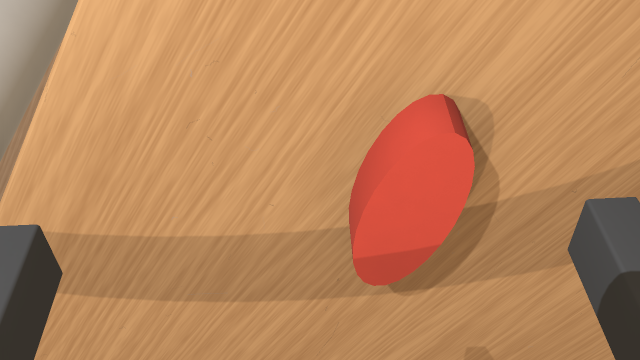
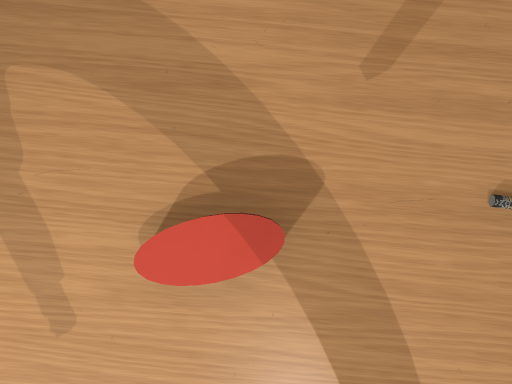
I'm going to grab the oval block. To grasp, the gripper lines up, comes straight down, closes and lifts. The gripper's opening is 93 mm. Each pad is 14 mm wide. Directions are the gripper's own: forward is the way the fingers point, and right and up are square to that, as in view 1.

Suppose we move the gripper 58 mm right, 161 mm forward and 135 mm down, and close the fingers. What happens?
It's held firmly, and lifts cleanly.

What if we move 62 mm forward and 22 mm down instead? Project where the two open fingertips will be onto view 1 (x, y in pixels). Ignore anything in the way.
(139, 128) and (479, 113)
